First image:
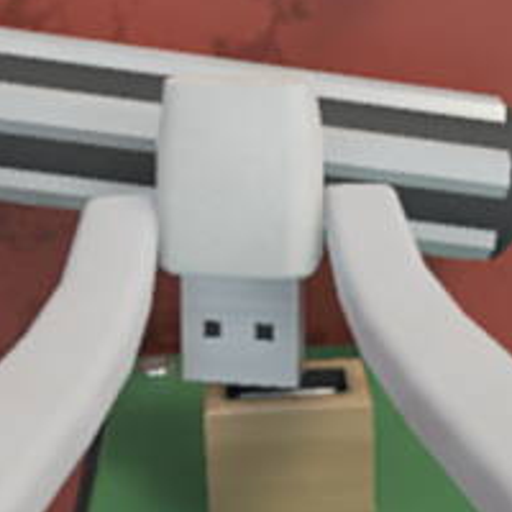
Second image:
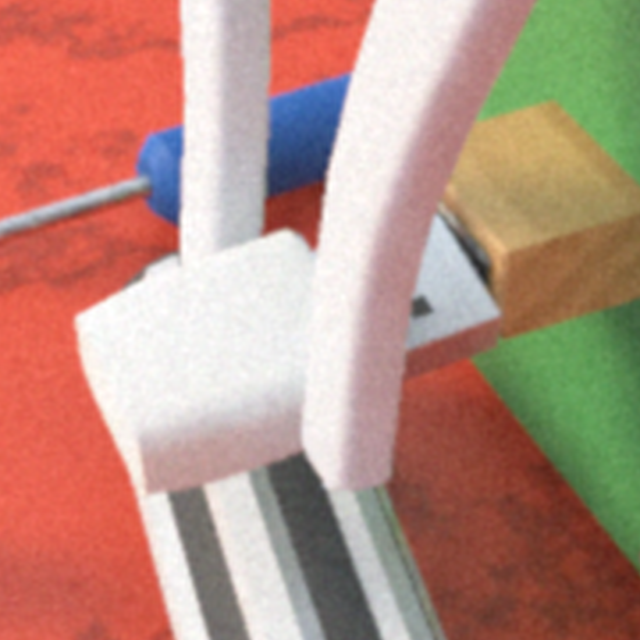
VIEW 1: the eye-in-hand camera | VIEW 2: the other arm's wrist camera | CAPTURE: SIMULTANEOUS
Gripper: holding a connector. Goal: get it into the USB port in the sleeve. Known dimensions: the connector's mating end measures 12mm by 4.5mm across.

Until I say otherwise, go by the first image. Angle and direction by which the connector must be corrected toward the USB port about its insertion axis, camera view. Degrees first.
13° counterclockwise
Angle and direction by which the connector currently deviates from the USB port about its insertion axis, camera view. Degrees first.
13° clockwise
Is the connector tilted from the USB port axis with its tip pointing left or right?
Left
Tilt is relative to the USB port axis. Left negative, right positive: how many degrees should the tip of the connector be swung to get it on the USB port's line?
2°
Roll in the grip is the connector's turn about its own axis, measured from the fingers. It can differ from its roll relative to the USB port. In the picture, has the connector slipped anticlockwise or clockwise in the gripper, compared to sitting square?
clockwise
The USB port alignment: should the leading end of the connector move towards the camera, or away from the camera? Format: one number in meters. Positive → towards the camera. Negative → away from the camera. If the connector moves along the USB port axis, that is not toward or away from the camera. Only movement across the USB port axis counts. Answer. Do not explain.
0.0002
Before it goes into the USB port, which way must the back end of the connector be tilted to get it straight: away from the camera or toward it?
The back end must be tilted 6° toward the camera.
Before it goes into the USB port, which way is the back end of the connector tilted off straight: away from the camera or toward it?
The back end is tilted 6° away from the camera.
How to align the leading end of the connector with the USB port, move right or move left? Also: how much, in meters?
Right, 0.0044 m
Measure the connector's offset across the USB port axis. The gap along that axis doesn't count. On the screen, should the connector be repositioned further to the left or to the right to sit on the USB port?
It should be repositioned further to the right.
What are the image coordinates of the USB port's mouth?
[286, 383]
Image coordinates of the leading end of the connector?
[243, 376]
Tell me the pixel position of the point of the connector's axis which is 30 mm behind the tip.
[240, 87]
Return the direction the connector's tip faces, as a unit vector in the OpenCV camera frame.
[0.01, 1.00, 0.08]
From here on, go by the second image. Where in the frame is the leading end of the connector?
[467, 276]
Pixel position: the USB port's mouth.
[452, 240]
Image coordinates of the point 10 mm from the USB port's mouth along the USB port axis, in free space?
[342, 273]
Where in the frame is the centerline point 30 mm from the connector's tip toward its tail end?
[121, 402]
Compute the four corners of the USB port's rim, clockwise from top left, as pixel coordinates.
[417, 174], [490, 259], [487, 308], [416, 222]
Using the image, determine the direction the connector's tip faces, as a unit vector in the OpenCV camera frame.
[0.92, -0.33, 0.19]
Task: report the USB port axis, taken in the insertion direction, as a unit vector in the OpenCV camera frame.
[0.92, -0.28, 0.28]
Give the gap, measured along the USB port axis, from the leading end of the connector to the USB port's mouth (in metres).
0.0009 m
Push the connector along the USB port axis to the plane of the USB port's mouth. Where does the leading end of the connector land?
[477, 273]
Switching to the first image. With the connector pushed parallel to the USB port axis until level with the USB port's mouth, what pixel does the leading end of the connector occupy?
[243, 384]
